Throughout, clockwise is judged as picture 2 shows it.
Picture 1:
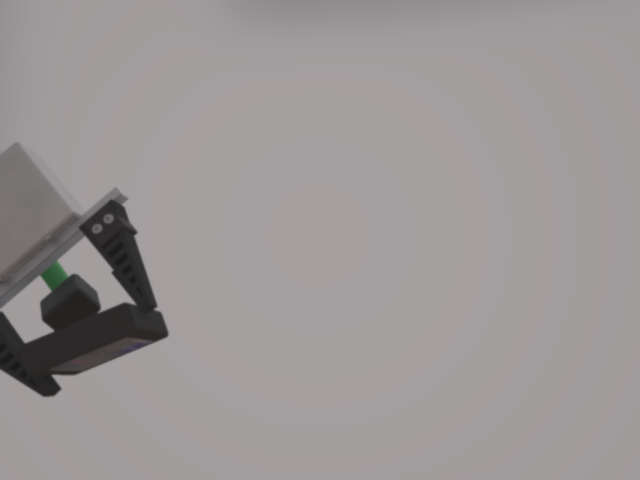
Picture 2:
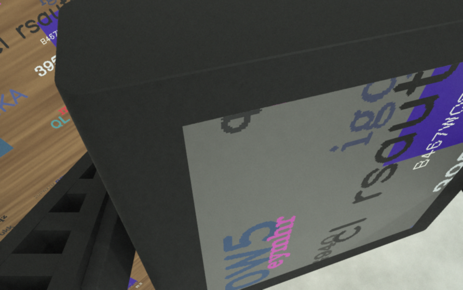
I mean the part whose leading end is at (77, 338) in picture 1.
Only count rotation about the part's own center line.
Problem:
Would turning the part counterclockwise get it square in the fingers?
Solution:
no
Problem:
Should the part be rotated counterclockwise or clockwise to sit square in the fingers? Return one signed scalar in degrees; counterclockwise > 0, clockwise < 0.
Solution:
-19.0
